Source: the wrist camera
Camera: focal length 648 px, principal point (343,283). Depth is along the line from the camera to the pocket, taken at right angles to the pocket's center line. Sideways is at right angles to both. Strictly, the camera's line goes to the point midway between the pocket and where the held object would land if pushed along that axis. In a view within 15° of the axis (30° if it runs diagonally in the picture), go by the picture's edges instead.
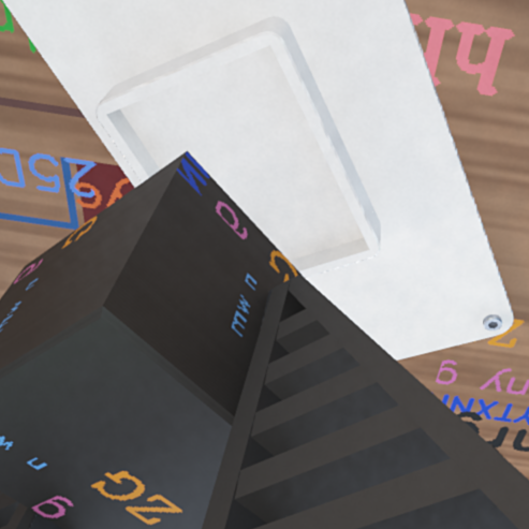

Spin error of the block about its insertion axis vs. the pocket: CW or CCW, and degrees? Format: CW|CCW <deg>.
CCW 13
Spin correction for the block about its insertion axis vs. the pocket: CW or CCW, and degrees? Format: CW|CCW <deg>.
CW 13
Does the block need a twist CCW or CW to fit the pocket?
It needs a 13° twist CW.
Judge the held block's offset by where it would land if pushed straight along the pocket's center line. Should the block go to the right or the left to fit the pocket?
It should go to the left.
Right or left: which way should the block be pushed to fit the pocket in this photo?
It should be pushed to the left.
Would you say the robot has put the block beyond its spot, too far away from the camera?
No
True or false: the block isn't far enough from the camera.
True
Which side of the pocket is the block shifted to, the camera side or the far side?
The camera side, 1.3 mm.
